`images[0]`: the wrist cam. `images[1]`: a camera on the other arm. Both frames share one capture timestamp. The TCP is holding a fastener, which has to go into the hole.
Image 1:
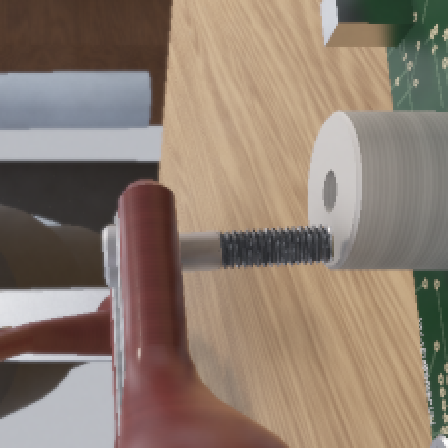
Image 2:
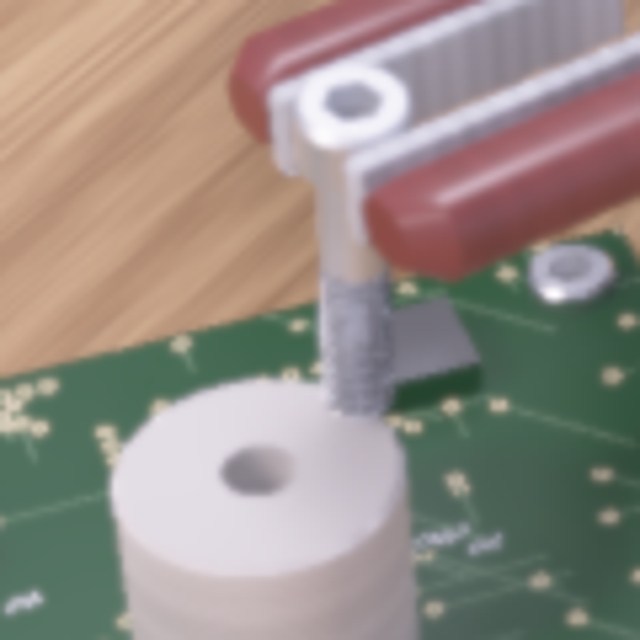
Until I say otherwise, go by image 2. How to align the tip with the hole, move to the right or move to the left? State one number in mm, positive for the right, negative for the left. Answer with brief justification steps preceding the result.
Tip at (357, 396), hole at (259, 470)
Gap along the axis ≈ 1.3 mm
Pushed straight in, it lands at (359, 414)
Its miss has a component of 105.2 px to the right
Scale that way ≈ 18.16 px/mm
Offset = 105.2 / 18.16 = 5.8 mm
Answer: -5.8

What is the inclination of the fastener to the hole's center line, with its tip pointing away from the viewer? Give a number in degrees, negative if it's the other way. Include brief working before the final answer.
Tip at (357, 396)
20 mm back along its center line: (353, 129)
If it were straight, that would be at (332, 104)
The difference has a component of 24.5 px toward the viewer
At about 11.27 px/mm, that's 24.5 / 11.27 = 2.2 mm
Its back end leans asin(2.2 / 20) = 6° that way, so its tip points away from the viewer
Answer: 6

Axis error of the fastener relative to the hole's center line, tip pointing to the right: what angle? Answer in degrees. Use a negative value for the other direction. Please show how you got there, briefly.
Tip at (357, 396)
20 mm back along its center line: (353, 129)
If it were straight, that would be at (332, 104)
The difference has a component of 18.1 px to the right
At about 19.25 px/mm, that's 18.1 / 19.25 = 0.9 mm
Its back end leans asin(0.9 / 20) = 3° that way, so its tip points to the left
Answer: -3

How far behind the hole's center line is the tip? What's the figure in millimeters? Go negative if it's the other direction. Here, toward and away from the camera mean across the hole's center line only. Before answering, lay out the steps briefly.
Image 2: tip at (357, 396), hole at (259, 470)
Image 1: tip at (330, 243), hole at (329, 191)
Let g be the gap along the axis, d the offset away from image 2's camera, and s the offset to the right in image 2
s ≈ 5.8 mm
In image 2 it looks 3.5 mm out along the axis: 0.75 g + 0.66 d - 0.01 s = 3.5
In image 1 it looks -0.2 mm out along the axis: 0.95 g - 0.3 d - 0.05 s = -0.2
Solving: g = 1.3 mm, d = 3.9 mm
Answer: 3.9

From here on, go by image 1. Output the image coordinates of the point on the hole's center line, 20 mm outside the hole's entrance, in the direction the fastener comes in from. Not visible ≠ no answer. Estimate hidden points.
(134, 191)

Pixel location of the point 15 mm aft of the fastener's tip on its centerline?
(175, 253)

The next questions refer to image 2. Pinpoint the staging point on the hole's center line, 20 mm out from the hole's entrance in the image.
(226, 179)

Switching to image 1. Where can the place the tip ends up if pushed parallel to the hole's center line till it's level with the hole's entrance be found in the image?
(343, 243)

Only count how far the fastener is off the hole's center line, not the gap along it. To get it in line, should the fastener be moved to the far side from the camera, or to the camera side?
To the far side from the camera, 4.7 mm.
